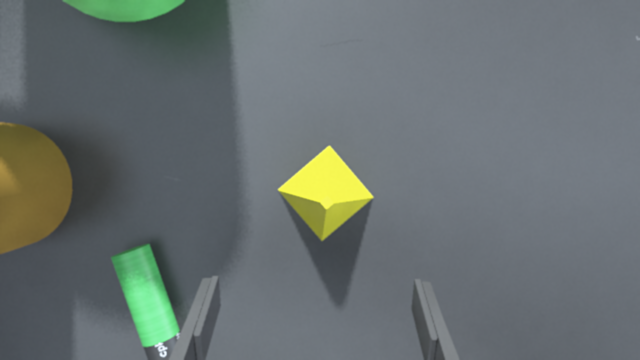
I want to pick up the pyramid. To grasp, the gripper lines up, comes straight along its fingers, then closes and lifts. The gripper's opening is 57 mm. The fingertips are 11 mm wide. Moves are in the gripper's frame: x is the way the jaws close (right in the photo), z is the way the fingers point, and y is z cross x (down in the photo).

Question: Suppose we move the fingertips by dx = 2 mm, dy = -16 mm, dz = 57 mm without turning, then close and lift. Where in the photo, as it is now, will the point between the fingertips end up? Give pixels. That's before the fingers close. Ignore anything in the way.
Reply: (324, 169)

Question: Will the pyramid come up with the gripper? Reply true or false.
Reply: false
